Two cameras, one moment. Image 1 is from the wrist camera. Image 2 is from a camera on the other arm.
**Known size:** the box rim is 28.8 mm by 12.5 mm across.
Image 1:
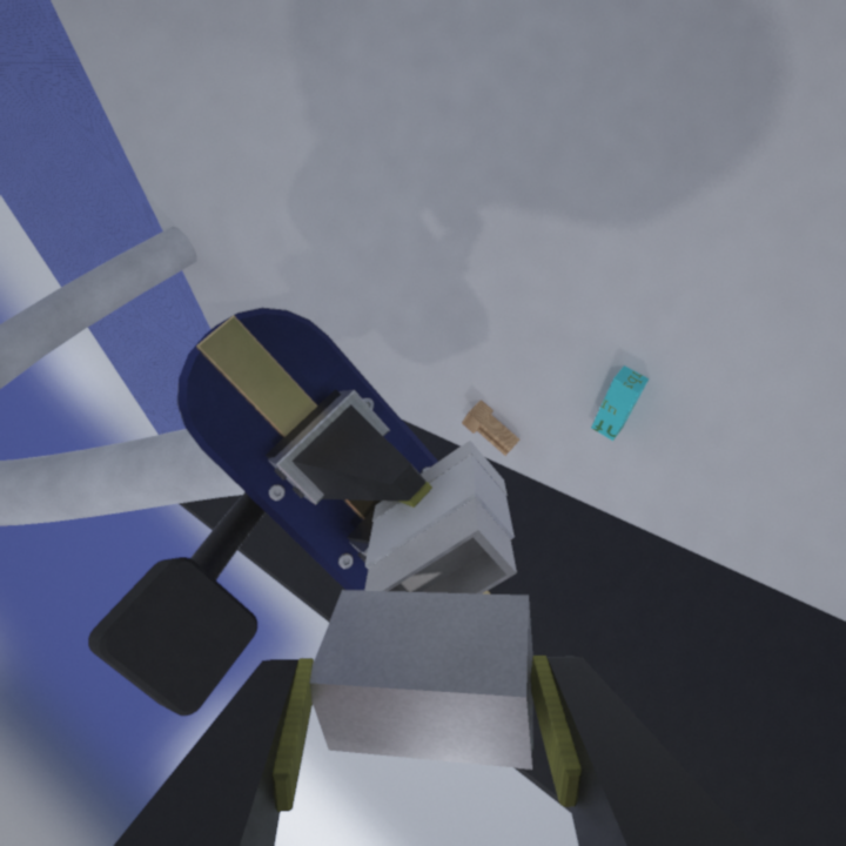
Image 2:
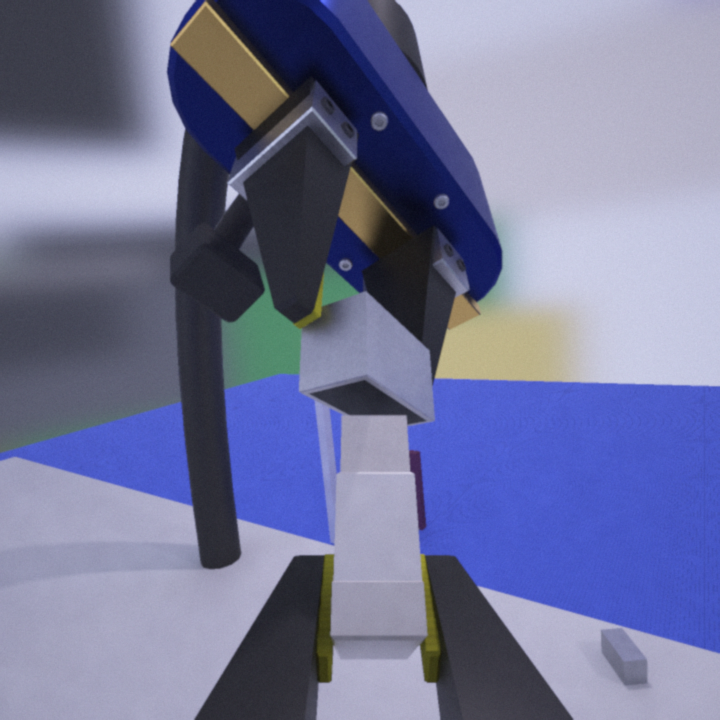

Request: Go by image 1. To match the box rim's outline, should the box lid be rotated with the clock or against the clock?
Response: against
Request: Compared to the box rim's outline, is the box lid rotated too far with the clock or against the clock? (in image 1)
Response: with
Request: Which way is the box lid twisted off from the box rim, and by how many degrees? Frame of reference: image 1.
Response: Clockwise, 31°
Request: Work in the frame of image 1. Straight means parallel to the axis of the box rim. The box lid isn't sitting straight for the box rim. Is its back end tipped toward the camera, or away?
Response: Away
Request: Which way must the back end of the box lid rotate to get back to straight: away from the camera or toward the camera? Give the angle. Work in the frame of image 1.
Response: Toward the camera, 6°
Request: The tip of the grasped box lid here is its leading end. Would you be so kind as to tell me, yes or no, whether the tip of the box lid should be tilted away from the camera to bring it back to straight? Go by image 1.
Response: Yes
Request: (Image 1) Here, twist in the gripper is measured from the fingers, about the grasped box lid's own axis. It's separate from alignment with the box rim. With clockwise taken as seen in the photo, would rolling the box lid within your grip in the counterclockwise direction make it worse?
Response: Yes
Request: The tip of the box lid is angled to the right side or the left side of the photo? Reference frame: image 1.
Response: It is angled to the right side.
